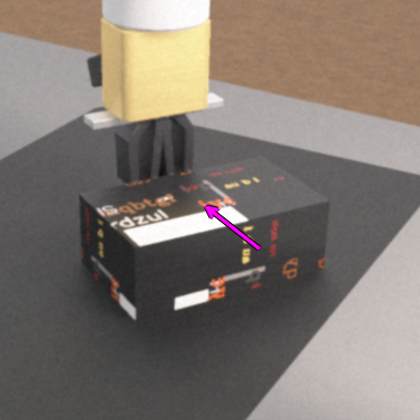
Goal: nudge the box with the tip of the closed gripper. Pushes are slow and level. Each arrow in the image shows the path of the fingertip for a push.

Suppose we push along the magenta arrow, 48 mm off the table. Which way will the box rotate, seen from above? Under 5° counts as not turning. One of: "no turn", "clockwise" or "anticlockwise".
no turn
